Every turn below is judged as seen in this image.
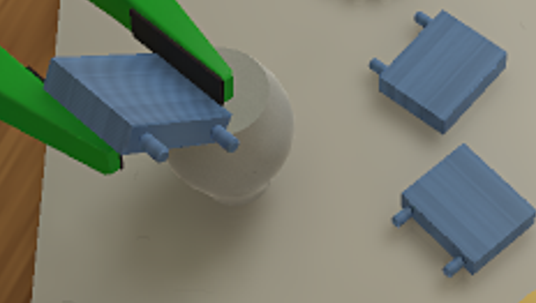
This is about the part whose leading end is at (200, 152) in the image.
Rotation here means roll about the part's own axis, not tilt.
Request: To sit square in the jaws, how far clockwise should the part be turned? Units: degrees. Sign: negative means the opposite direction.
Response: -27.9

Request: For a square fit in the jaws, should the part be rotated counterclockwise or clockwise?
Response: counterclockwise
